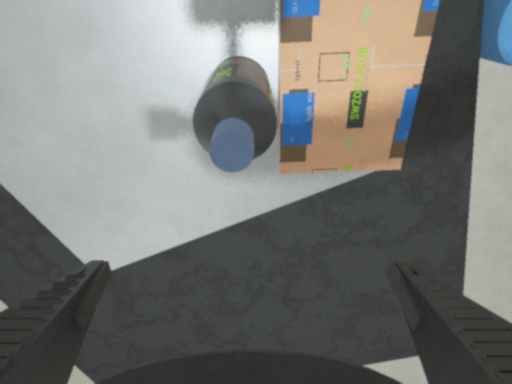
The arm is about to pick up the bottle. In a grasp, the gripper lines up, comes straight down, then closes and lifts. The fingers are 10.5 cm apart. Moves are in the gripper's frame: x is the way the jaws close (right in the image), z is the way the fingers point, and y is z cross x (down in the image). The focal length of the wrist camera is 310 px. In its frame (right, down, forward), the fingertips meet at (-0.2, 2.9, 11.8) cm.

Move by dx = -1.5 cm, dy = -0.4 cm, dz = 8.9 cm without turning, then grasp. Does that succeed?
No

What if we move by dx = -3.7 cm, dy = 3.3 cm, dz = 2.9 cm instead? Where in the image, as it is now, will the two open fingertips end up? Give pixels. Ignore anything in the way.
(75, 270) and (280, 271)

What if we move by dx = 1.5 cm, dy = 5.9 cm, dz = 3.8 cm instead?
(185, 291) and (365, 291)
